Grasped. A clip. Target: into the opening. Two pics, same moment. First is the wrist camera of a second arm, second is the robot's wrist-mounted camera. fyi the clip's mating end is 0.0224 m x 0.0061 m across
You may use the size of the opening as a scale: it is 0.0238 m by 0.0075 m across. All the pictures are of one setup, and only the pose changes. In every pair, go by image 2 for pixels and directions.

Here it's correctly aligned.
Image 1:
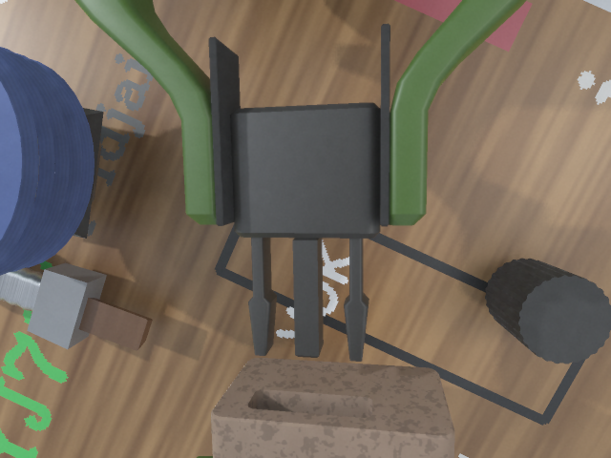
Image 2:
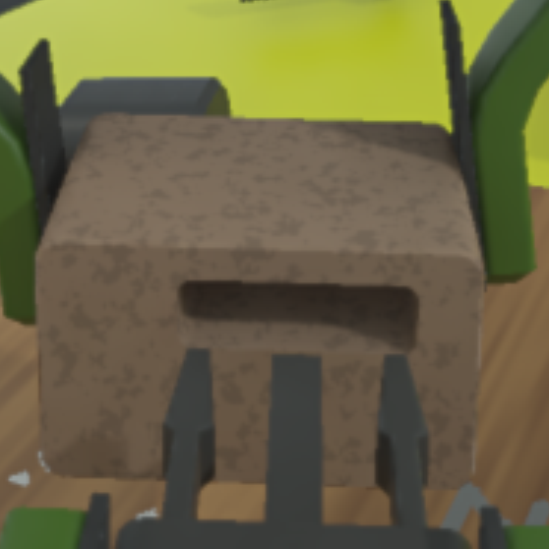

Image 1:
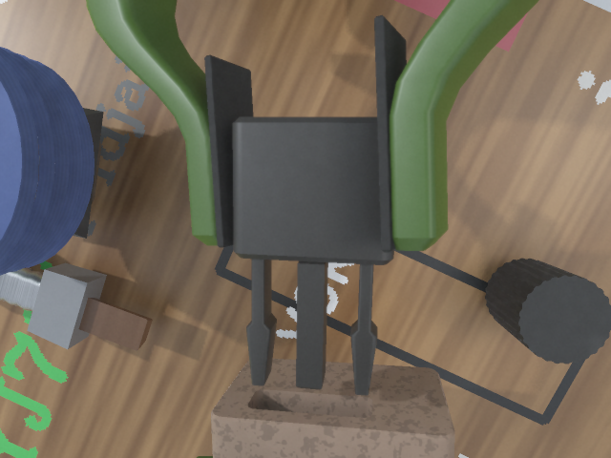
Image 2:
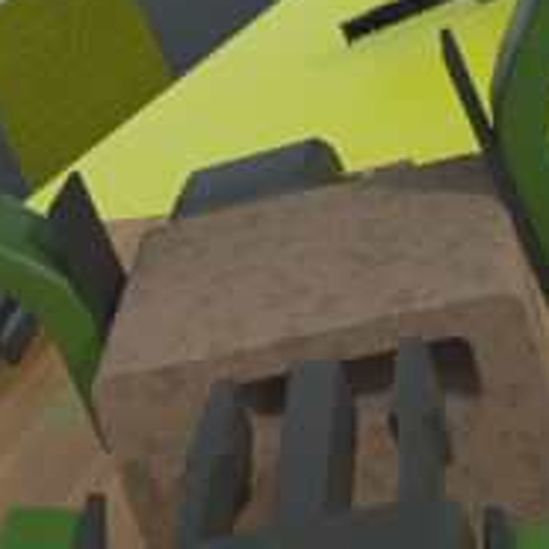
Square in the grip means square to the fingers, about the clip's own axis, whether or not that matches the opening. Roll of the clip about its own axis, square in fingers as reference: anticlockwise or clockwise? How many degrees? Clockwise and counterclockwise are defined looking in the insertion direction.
Anticlockwise, 19 degrees
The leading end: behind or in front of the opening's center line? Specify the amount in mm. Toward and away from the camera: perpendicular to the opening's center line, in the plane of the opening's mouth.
In front, 5.6 mm
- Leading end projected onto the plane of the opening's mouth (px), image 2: (328, 339)
